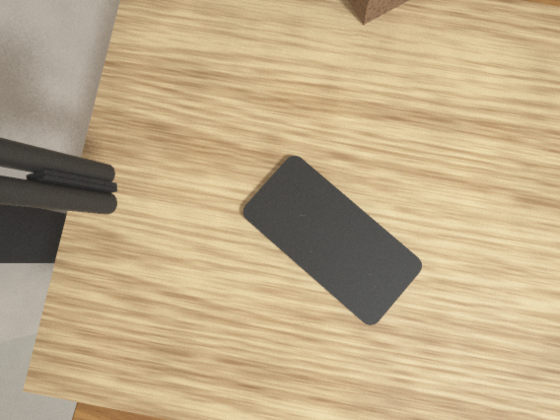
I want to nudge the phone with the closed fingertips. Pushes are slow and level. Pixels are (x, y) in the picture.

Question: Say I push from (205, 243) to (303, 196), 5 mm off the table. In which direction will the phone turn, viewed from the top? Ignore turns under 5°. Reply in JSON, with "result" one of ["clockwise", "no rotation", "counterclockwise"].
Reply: {"result": "clockwise"}
